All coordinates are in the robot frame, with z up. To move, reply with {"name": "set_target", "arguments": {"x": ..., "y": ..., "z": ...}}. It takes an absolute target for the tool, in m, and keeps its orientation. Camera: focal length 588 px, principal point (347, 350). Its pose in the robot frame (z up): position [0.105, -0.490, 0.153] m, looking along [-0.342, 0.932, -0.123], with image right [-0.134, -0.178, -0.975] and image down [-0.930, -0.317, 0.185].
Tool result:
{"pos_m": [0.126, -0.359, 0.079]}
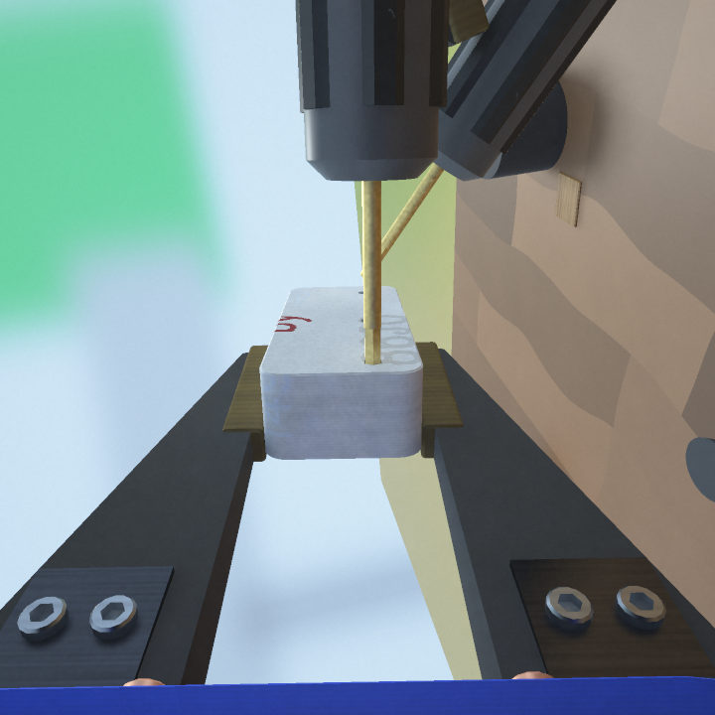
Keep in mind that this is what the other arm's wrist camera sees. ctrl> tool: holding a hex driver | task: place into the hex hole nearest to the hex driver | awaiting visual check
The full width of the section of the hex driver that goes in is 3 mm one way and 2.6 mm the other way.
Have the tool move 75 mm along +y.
{"name": "set_target", "arguments": {"x": 0.126, "y": -0.284, "z": 0.079}}
